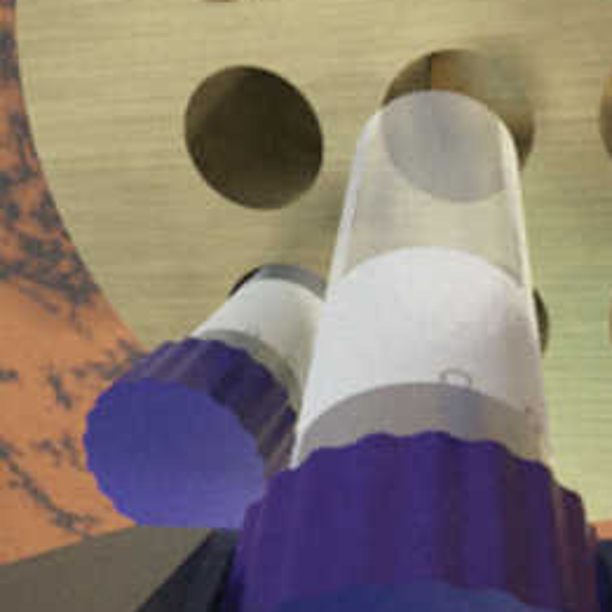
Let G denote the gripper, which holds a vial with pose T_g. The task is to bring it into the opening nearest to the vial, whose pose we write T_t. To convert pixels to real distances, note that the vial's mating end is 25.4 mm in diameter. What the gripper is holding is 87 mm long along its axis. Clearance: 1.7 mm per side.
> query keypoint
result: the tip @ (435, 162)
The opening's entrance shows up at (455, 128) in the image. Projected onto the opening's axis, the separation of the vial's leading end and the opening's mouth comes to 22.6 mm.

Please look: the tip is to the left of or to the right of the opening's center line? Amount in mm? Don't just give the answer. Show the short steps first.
Tip at (435, 162), opening at (455, 128)
Gap along the axis ≈ 22.6 mm
Pushed straight in, it lands at (464, 127)
Its miss has a component of 8.3 px right
Scale that way ≈ 5.38 px/mm
Offset = 8.3 / 5.38 = 1.5 mm
Answer: right, 1.5 mm
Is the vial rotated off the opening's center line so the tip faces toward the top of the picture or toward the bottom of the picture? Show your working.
Tip at (435, 162)
50 mm back along its center line: (427, 377)
If it were straight, that would be at (328, 294)
The difference has a component of 83.4 px toward the bottom of the picture
At about 8.16 px/mm, that's 83.4 / 8.16 = 10.2 mm
Its back end leans asin(10.2 / 50) = 12° that way, so its tip points toward the top of the picture
Answer: up
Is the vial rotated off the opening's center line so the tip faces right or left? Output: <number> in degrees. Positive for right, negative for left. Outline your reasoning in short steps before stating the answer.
Tip at (435, 162)
50 mm back along its center line: (427, 377)
If it were straight, that would be at (328, 294)
The difference has a component of 90.0 px right
At about 8.87 px/mm, that's 90.0 / 8.87 = 10.1 mm
Its back end leans asin(10.1 / 50) = 12° that way, so its tip points left
Answer: -12
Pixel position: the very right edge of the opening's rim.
(534, 132)
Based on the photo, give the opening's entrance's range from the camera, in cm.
16.2 cm
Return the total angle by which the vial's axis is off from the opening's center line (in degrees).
17°
